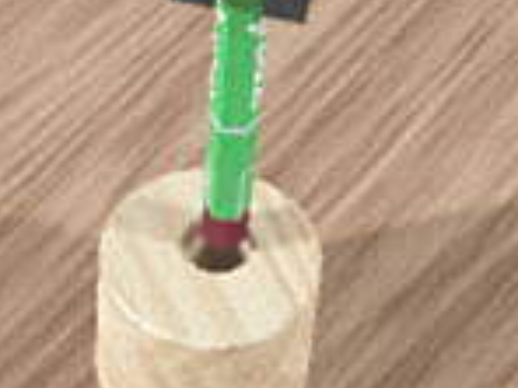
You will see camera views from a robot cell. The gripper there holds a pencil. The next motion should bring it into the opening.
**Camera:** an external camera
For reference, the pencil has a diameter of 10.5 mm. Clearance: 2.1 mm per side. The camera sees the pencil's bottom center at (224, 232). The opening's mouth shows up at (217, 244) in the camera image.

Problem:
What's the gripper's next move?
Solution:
It's lined up and straight, so guide it straight in.

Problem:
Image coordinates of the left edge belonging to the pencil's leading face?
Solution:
(205, 231)

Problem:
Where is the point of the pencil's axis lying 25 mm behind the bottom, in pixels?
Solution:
(230, 162)

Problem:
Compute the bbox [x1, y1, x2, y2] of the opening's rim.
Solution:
[184, 217, 250, 270]

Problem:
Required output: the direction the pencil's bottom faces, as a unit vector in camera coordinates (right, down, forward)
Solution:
[-0.06, 0.68, 0.73]

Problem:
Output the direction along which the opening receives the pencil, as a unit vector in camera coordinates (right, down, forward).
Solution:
[-0.06, 0.68, 0.73]

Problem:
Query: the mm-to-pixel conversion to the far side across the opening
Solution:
3.6

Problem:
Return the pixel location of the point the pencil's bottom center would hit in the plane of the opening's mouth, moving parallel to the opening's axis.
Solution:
(223, 239)

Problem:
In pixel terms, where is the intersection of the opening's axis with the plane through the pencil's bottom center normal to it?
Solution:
(218, 237)
